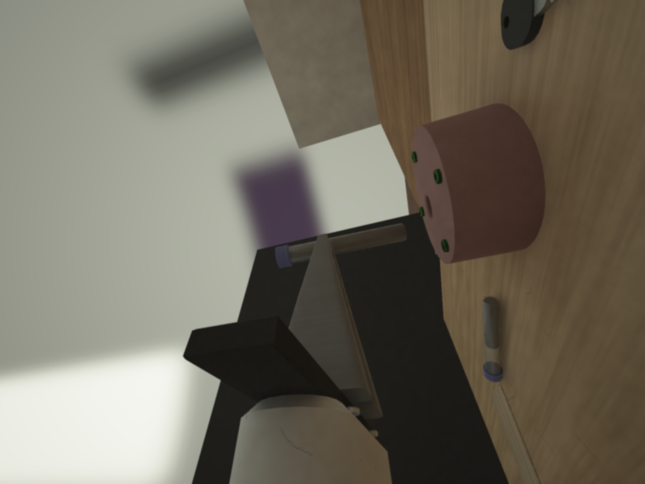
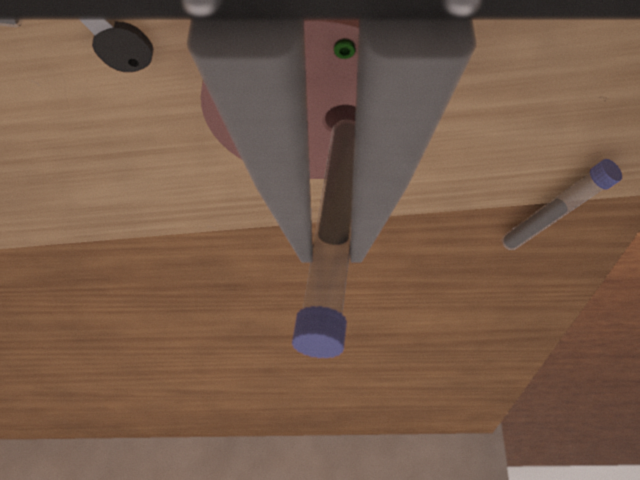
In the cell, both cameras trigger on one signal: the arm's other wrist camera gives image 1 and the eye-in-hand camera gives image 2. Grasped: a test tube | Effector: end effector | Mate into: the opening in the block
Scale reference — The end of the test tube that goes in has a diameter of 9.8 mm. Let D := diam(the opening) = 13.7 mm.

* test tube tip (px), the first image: (404, 231)
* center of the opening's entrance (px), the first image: (428, 207)
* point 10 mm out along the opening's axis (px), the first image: (411, 211)
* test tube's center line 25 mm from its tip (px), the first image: (359, 240)
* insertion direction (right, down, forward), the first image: [0.96, -0.21, -0.20]
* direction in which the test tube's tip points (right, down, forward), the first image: [0.98, -0.20, -0.06]
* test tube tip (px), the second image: (348, 130)
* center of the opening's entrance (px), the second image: (345, 120)
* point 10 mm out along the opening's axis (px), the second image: (345, 143)
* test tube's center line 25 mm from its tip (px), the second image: (339, 192)
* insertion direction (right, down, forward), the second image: [0.00, -0.86, 0.51]
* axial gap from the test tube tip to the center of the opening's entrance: 17.3 mm
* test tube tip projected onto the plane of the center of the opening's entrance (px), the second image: (347, 88)
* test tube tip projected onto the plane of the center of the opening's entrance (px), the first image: (436, 224)
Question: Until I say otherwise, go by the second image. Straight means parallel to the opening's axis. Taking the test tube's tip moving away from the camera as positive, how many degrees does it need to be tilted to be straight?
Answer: -6°
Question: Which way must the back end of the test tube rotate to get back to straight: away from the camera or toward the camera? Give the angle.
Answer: Away from the camera, 6°
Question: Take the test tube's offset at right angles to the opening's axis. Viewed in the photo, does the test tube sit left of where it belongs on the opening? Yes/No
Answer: No
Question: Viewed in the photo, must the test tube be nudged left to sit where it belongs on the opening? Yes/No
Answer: Yes
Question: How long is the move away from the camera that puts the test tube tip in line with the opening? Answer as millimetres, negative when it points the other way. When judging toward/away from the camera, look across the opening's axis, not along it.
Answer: 14.8
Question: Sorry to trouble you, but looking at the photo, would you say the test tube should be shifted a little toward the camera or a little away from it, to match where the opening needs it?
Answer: away
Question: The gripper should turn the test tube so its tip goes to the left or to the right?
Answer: So the tip goes to the left.
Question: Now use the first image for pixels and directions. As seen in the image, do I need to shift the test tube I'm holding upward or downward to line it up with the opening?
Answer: upward
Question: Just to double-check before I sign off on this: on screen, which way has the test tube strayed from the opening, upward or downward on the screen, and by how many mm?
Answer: Downward, 10.5 mm
